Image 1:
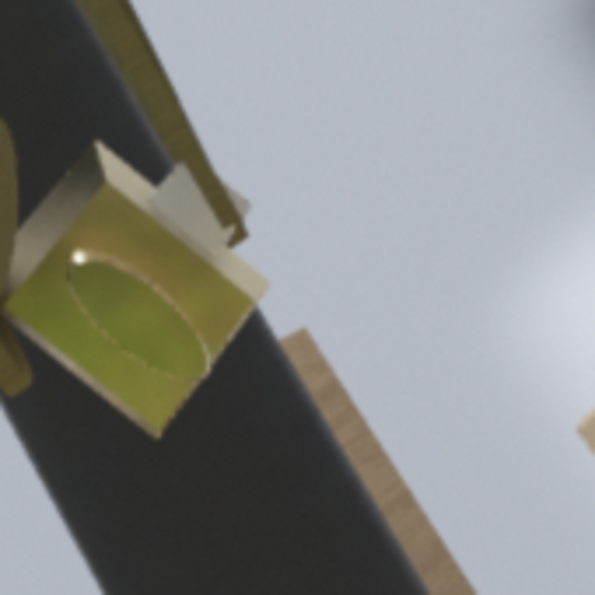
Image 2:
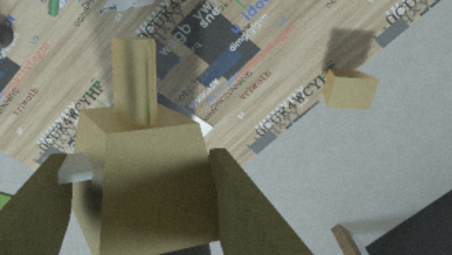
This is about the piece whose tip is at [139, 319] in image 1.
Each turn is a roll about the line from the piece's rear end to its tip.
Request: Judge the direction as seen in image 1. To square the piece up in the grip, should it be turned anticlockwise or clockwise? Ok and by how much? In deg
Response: clockwise, 20°
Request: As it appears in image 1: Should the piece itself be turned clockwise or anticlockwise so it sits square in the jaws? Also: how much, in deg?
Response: clockwise, 20°
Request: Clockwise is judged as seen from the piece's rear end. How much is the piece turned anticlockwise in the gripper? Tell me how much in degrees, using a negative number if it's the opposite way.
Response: -20
